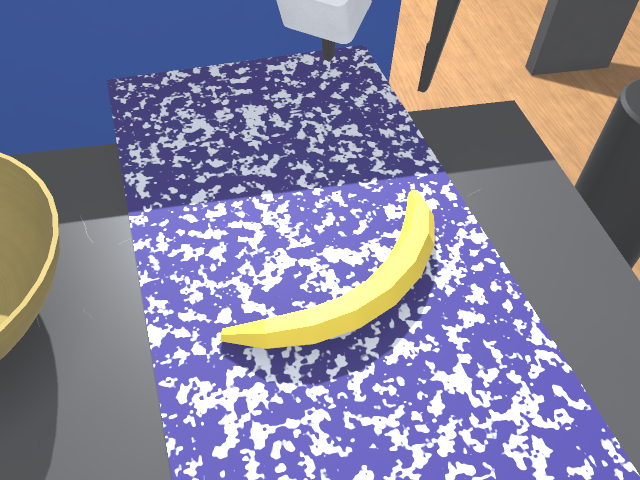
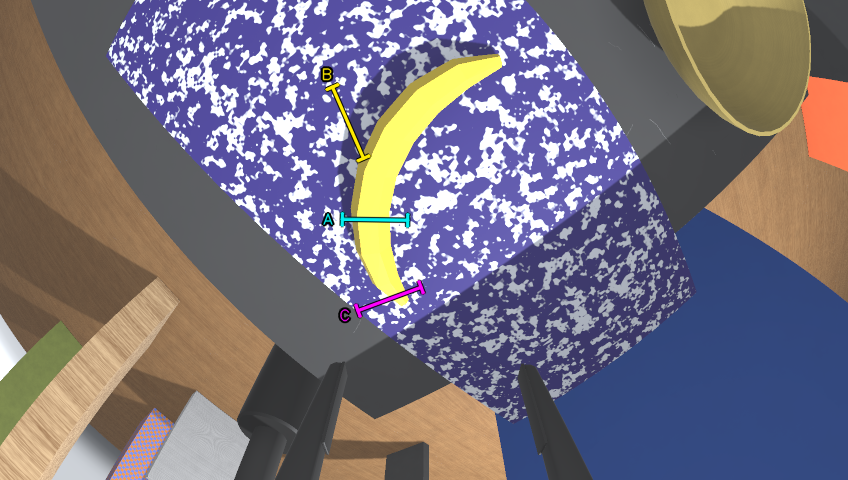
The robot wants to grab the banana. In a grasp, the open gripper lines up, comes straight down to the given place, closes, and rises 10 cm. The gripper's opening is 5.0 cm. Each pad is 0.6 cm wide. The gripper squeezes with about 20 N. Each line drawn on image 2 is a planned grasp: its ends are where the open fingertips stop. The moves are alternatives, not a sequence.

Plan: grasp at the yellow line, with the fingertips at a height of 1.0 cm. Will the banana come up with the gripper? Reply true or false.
false

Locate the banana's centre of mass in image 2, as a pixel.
(394, 176)

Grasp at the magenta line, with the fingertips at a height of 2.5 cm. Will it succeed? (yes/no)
no
